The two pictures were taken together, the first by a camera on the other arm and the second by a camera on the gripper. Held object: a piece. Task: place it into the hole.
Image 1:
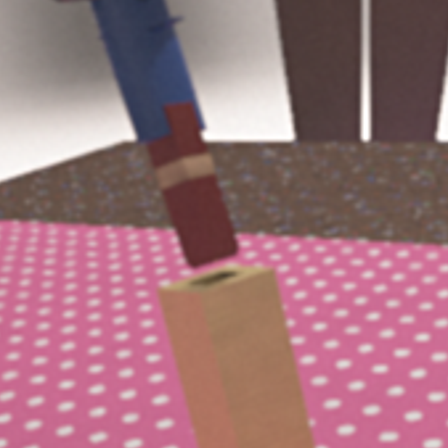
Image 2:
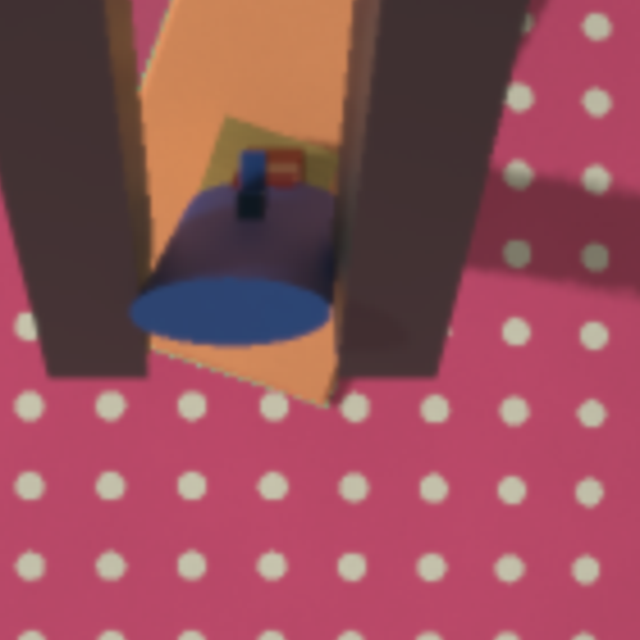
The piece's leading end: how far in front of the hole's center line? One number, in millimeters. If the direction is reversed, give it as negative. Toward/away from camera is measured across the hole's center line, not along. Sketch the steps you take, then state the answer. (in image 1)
Tip at (215, 262), hole at (214, 278)
Gap along the axis ≈ 2.0 mm
Pushed straight in, it lands at (219, 279)
Its miss has a component of 2.8 px toward the viewer
Scale that way ≈ 1.59 px/mm
Offset = 2.8 / 1.59 = 1.8 mm
So: 1.8
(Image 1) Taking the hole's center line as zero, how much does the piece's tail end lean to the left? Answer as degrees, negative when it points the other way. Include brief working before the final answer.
Tip at (215, 262)
20 mm back along its center line: (157, 86)
If it were straight, that would be at (170, 80)
The difference has a component of 14.9 px to the left
At about 9.39 px/mm, that's 14.9 / 9.39 = 1.6 mm
Its tail end leans asin(1.6 / 20) = 5° that way, so its tip points to the right
So: 5
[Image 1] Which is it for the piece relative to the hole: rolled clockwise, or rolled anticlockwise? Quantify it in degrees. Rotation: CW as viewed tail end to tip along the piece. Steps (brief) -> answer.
Across its tip, its midline runs from (203, 266) to (227, 259)
Matched to the hole, that would run from (208, 265) to (223, 260)
So it's rolled about 20° anticlockwise
So: anticlockwise, 20°
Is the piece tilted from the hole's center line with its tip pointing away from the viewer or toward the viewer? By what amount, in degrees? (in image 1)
toward, 10°
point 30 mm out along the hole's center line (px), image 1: (146, 3)
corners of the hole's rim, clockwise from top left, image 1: (184, 283), (221, 271), (245, 272), (207, 285)
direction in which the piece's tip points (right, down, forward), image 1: [0.30, 0.94, 0.16]
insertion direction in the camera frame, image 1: [0.19, 0.93, 0.32]
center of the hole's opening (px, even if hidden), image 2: (263, 191)
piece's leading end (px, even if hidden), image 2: (276, 172)
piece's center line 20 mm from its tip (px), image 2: (260, 221)
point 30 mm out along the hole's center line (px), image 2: (269, 195)
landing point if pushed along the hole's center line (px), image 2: (275, 172)
